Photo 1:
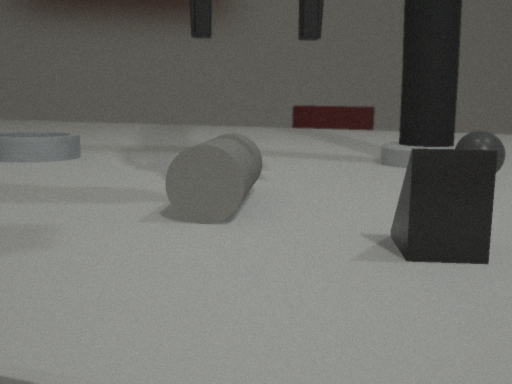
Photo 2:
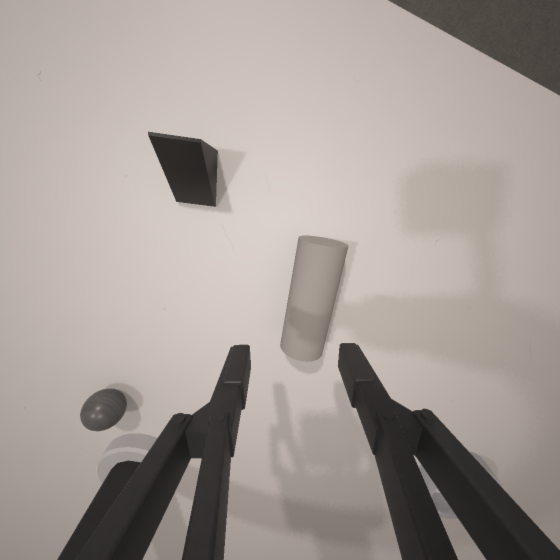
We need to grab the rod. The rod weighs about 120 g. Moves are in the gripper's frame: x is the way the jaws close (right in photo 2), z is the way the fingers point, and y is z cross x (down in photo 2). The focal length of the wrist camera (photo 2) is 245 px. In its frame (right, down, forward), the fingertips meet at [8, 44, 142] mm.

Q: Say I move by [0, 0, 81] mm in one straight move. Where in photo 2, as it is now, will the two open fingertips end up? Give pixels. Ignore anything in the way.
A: [259, 298] and [317, 298]

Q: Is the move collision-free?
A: No

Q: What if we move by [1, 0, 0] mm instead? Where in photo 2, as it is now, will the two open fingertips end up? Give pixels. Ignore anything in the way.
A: [252, 356] and [340, 355]

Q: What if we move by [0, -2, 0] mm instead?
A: [250, 353] and [338, 351]
